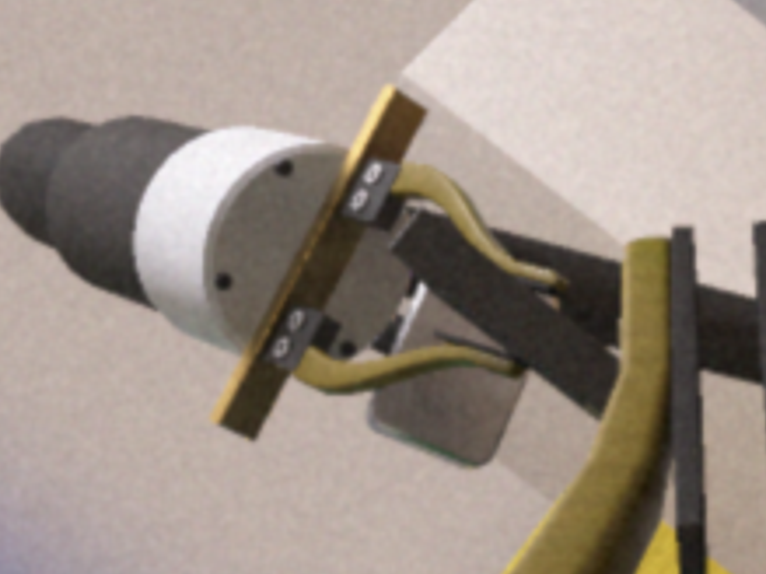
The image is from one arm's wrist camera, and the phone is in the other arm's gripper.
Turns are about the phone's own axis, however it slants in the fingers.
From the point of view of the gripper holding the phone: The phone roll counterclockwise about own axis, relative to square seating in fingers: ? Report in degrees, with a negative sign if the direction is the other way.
12

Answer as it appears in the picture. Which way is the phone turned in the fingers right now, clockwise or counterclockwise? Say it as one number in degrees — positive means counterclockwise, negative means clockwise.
-12
